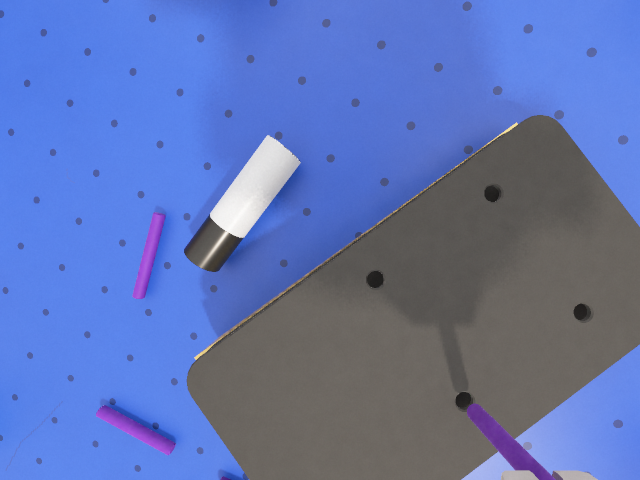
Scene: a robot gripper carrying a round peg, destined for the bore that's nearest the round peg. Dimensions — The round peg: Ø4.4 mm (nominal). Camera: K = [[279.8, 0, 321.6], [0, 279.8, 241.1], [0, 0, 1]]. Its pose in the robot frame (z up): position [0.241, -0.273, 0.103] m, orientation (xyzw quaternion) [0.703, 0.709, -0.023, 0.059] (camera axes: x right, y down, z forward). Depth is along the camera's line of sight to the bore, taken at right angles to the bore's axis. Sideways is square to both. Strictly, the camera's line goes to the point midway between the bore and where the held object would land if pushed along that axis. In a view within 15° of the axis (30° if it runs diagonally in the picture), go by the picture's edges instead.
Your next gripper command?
It's lined up and straight, so push it straight in.

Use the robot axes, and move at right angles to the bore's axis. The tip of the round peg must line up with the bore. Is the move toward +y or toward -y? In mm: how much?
0 mm

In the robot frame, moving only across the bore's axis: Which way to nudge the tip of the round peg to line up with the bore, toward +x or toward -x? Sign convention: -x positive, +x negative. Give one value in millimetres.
0

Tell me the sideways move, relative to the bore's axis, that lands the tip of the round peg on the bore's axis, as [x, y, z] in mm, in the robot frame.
[0.1, 0.1, 0.0]

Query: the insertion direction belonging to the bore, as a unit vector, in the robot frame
[0.09, -0.12, -0.99]

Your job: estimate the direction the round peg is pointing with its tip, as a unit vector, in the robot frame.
[0.09, -0.11, -0.99]

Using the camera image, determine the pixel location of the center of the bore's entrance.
(465, 401)

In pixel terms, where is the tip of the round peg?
(474, 411)

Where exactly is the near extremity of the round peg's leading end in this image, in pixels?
(468, 405)

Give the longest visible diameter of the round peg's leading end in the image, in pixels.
17

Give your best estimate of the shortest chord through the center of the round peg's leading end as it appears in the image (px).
16

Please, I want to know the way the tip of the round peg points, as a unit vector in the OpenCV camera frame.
[0.00, 0.03, 1.00]

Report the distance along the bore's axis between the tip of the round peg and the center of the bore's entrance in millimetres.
5 mm

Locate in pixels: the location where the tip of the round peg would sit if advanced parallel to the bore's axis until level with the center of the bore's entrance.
(464, 401)
